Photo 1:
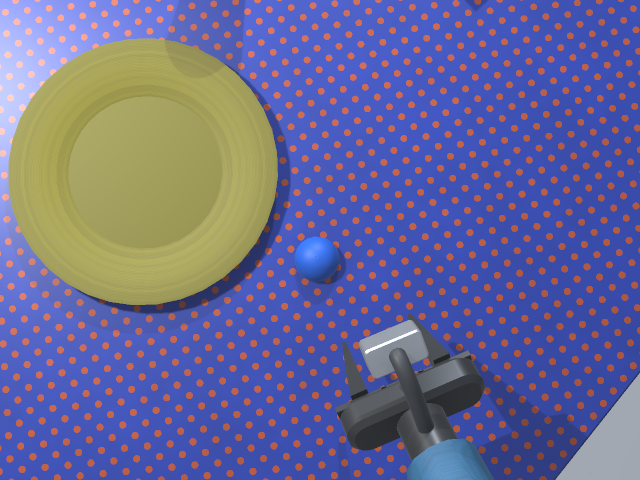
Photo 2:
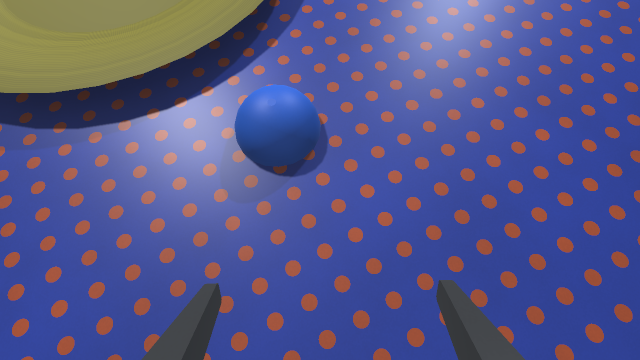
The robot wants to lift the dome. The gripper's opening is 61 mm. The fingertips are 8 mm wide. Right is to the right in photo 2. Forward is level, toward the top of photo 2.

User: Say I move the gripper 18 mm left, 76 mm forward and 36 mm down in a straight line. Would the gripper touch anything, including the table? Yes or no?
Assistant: No
